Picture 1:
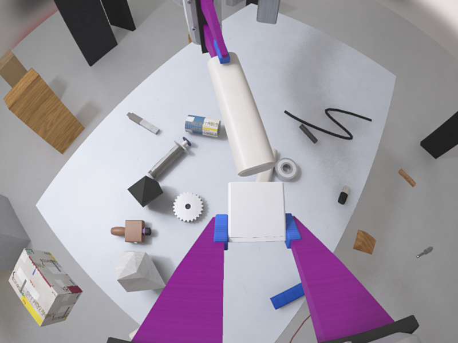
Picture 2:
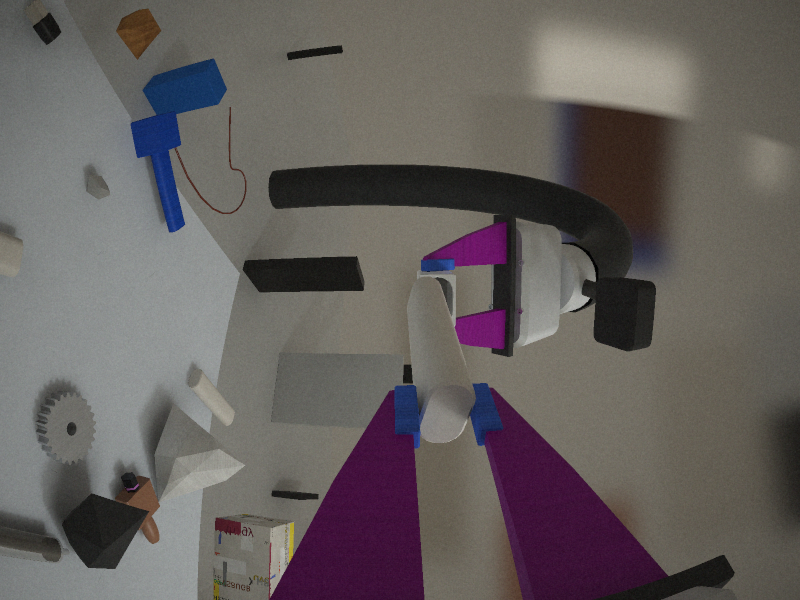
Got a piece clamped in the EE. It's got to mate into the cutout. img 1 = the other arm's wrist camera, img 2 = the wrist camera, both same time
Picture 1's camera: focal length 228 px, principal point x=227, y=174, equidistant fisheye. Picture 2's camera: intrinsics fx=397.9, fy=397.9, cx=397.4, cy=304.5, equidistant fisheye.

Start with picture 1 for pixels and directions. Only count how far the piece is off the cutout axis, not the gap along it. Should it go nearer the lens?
Yes
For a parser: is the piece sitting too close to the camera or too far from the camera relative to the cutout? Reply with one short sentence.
It is too far from the camera.
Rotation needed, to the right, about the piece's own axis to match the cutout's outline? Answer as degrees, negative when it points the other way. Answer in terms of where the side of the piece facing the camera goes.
15
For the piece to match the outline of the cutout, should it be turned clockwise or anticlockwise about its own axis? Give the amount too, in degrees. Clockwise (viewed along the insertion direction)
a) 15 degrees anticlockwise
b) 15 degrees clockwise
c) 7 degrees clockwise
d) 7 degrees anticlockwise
a
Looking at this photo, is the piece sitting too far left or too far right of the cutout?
It's sitting too far right.
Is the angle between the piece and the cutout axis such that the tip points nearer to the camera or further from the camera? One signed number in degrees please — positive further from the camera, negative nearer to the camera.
3
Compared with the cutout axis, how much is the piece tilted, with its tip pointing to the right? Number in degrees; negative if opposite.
14
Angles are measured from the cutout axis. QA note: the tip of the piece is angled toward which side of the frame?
Right
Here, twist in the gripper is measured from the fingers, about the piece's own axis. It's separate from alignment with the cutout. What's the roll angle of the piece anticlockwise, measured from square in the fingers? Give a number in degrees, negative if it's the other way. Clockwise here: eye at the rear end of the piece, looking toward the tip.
-14
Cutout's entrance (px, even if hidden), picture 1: x=254, y=186
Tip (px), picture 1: x=257, y=170
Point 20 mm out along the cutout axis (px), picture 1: x=253, y=152
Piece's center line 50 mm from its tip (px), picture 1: x=236, y=102
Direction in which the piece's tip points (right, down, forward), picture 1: [0.24, 0.93, -0.27]
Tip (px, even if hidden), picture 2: x=424, y=298
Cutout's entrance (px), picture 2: x=437, y=301
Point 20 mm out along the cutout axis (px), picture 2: x=440, y=307
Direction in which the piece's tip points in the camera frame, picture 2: [-0.01, -0.39, 0.92]
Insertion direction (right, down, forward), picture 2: [0.02, -0.15, 0.99]
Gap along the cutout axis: 11.8 mm
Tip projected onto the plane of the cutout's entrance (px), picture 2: x=422, y=295
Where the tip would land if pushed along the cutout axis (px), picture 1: x=258, y=190
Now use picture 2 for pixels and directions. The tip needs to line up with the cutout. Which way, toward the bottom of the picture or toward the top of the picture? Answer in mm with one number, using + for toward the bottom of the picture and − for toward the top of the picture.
3.1
